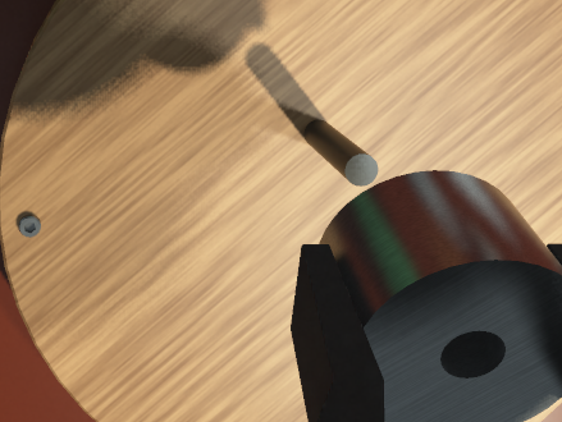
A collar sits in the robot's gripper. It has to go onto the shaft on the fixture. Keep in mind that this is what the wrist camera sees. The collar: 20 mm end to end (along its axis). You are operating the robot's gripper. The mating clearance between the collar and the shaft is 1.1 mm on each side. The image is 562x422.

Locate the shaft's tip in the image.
[361, 170]

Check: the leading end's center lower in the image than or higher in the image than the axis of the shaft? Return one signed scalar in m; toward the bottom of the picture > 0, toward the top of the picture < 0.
0.0043

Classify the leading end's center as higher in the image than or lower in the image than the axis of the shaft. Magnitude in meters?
0.0043 m lower

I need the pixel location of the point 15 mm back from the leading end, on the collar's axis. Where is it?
[456, 325]

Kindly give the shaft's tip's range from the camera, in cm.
16.6 cm

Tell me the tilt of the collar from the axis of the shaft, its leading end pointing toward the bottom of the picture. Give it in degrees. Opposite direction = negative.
-17

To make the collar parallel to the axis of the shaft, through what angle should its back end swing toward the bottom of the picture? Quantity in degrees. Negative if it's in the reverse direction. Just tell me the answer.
-17

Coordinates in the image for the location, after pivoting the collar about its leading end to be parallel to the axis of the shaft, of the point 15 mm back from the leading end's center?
[463, 299]

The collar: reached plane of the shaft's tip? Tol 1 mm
no

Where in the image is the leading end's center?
[417, 255]

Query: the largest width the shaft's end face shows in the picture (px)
34

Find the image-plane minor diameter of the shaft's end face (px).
32

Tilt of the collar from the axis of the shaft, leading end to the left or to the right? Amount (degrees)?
2° right

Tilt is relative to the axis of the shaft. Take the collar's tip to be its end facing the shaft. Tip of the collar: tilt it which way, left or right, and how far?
2° to the left

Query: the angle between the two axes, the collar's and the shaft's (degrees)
17
